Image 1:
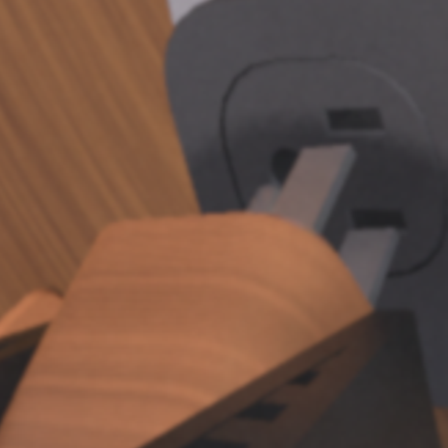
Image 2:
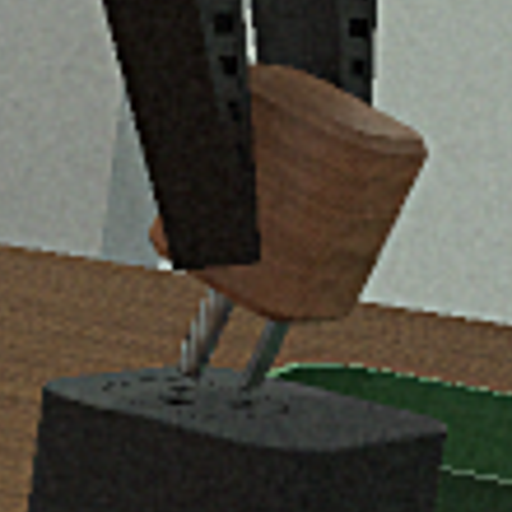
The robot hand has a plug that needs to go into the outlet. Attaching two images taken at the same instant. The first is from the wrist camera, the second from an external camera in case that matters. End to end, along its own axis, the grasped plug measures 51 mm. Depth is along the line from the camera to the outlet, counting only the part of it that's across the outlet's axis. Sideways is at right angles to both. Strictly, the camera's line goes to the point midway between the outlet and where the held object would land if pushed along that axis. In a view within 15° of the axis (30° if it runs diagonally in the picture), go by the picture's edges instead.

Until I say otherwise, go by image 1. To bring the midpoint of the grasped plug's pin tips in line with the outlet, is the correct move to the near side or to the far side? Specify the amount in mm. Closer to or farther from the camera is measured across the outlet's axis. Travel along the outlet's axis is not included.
0.4 mm to the far side
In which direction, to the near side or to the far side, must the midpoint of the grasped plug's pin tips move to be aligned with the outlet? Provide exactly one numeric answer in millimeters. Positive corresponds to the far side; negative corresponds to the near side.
0.4
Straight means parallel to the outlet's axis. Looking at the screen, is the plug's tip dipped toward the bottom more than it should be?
No
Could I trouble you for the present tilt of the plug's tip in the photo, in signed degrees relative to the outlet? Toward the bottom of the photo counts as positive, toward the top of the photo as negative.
-16°
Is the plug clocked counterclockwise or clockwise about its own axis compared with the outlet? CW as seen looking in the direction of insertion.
counterclockwise
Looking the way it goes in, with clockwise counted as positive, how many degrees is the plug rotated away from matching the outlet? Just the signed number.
-3
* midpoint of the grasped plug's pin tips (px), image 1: (316, 194)
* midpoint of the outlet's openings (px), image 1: (328, 172)
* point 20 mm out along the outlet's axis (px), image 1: (240, 259)
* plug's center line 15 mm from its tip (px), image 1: (270, 297)
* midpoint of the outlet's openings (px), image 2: (196, 398)
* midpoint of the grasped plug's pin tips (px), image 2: (205, 372)
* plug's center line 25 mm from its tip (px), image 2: (265, 242)
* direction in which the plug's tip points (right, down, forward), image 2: [-0.38, 0.88, 0.30]
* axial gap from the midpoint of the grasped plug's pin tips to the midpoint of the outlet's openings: 4.7 mm
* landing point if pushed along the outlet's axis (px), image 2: (201, 399)
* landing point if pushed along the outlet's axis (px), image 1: (335, 176)
